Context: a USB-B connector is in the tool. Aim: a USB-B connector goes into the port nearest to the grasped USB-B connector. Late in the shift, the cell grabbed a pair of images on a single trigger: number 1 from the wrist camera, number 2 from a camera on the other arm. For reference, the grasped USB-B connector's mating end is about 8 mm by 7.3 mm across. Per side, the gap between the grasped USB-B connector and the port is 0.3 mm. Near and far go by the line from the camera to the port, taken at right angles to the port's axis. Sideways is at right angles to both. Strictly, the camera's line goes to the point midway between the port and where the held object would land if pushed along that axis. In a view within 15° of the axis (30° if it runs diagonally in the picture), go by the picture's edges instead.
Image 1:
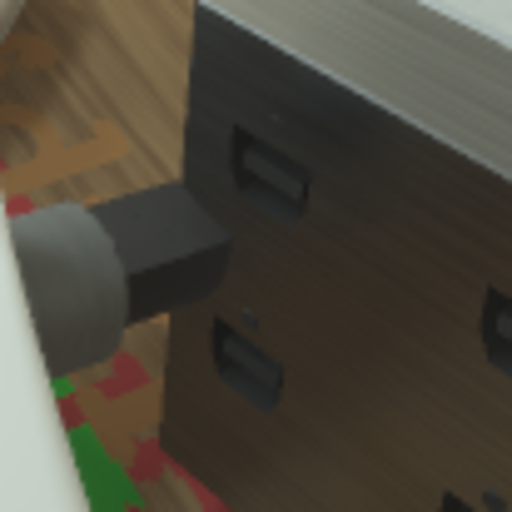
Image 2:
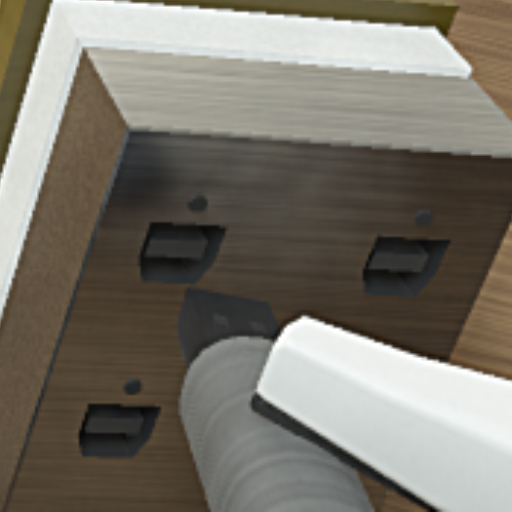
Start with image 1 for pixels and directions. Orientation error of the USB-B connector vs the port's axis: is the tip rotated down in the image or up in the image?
down
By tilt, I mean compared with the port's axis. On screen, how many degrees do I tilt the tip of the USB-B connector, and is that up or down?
17°, up
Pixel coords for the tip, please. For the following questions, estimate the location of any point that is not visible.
[197, 242]
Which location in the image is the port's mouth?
[267, 179]
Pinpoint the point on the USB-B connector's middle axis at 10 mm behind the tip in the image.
[107, 272]
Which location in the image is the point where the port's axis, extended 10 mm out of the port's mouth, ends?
[200, 237]
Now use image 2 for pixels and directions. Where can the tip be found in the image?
[218, 325]
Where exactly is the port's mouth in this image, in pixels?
[178, 253]
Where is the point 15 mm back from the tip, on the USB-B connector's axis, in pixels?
[252, 413]
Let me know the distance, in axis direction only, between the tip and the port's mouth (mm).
10.5
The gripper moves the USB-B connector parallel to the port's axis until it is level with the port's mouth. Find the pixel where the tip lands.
[179, 254]
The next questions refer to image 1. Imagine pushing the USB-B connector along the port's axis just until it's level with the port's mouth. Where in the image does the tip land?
[268, 181]
